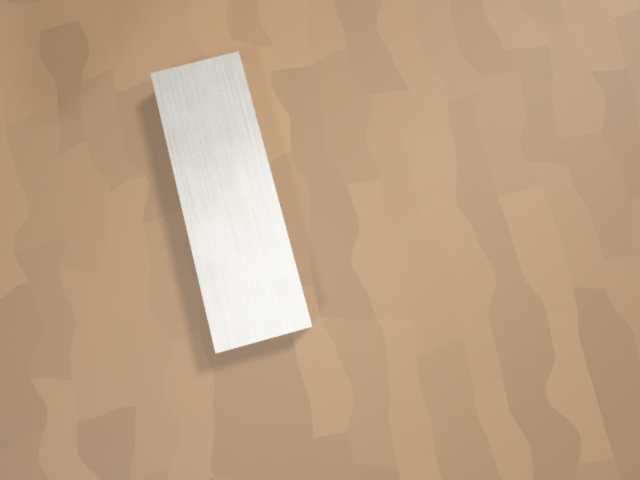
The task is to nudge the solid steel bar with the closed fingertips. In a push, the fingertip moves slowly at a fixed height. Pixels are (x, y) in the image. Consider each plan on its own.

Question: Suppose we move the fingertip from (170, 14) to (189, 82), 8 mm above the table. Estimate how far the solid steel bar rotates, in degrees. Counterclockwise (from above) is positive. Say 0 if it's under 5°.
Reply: 0

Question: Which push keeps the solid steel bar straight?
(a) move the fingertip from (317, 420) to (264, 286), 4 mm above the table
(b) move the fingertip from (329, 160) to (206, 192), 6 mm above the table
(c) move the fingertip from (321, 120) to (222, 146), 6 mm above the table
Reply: (a)

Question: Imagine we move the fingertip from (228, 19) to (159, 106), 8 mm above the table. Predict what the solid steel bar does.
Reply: It slides, and turns counterclockwise by about 15° (seen from above).

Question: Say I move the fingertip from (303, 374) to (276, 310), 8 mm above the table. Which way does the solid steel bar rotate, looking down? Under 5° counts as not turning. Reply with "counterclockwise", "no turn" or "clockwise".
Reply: no turn

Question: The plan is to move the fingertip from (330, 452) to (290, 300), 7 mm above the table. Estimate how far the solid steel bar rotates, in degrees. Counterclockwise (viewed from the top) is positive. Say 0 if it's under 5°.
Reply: 0

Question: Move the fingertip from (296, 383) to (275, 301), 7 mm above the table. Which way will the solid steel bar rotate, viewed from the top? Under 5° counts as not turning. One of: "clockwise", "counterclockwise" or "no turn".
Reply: no turn

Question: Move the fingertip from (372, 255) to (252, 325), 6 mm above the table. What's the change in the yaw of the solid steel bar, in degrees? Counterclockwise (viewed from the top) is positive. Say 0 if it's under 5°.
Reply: -27

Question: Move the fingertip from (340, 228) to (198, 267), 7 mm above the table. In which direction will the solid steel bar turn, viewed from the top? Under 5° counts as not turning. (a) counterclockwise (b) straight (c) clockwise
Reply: c

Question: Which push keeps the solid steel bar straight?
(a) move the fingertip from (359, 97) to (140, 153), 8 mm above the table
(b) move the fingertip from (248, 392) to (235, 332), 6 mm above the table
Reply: (b)

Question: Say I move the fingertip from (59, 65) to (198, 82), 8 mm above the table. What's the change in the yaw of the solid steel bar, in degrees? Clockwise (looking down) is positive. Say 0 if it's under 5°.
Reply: 16

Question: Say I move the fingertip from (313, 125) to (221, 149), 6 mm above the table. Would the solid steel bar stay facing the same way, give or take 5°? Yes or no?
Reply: No

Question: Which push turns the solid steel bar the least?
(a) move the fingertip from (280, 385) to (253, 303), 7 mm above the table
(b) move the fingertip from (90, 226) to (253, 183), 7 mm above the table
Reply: (a)
